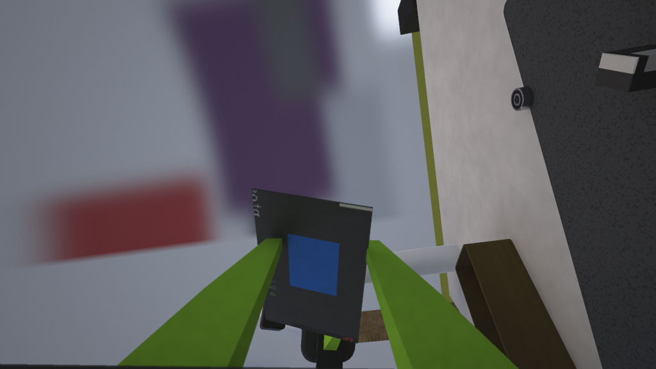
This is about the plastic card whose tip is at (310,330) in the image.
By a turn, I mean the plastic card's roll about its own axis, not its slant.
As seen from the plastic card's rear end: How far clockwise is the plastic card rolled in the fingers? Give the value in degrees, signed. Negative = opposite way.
15.2
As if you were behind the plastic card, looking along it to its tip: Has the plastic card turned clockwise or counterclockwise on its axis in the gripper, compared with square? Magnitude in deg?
clockwise, 15.2 degrees
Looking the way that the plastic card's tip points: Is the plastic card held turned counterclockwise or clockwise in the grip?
clockwise
